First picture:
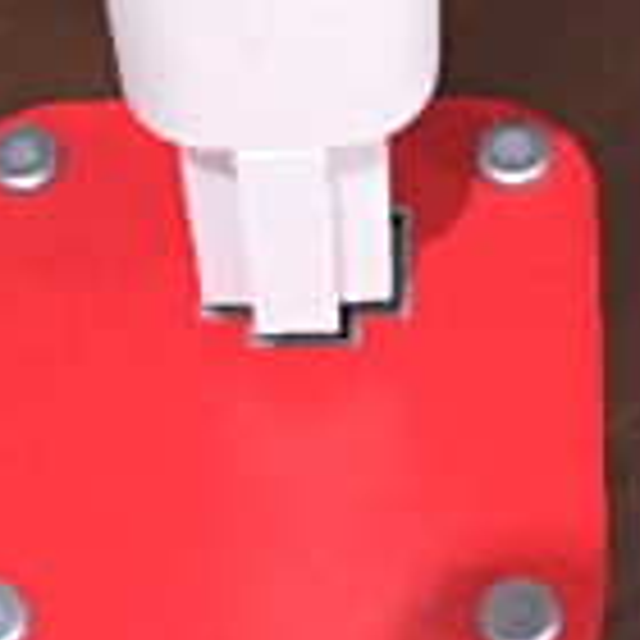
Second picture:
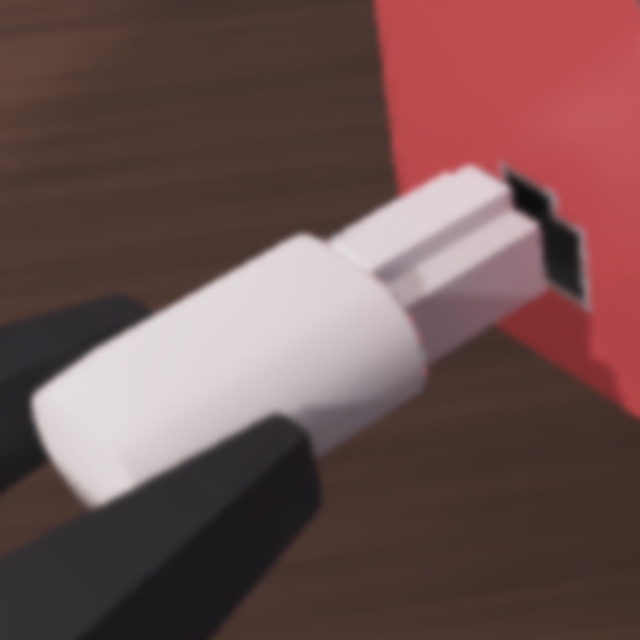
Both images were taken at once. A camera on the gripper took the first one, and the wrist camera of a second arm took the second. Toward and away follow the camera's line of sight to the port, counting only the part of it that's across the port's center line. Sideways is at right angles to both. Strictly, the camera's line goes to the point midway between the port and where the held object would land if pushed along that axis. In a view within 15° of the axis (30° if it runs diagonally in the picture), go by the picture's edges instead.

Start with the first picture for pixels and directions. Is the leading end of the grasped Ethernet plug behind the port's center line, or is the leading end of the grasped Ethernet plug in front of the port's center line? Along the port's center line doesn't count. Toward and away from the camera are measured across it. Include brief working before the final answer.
The first picture: tip at (298, 261), port at (306, 262)
The second picture: tip at (497, 229), port at (533, 238)
Let g be the gap along the axis, d the offset away from the first picture's camera, and s the offset to the right in the first picture
s ≈ -0.5 mm
In the first picture it looks 0.1 mm out along the axis: 0.65 g + 0.76 d = 0.1
In the second picture it looks -2.2 mm across the axis (down is positive): 0.78 d - 0.62 s = -2.2
Solving: g = 3.9 mm, d = -3.2 mm
Answer: In front
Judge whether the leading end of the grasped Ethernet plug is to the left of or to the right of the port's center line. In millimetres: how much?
0.5 mm left
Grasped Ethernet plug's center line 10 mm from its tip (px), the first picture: (286, 140)
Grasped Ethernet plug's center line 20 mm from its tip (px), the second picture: (311, 341)
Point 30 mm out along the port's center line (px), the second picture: (257, 407)
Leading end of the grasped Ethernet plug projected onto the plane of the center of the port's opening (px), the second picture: (531, 209)
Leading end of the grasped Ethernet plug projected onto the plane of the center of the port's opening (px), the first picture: (302, 303)
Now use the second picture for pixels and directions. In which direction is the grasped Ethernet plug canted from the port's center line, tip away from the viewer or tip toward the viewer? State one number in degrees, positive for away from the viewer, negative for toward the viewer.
0
